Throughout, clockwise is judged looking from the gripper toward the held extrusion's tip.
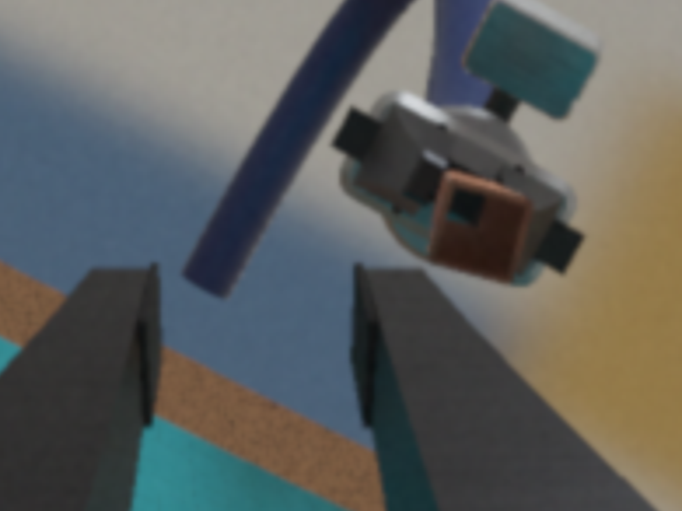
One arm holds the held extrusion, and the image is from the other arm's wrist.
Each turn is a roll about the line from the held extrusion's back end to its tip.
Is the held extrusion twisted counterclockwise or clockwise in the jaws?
clockwise
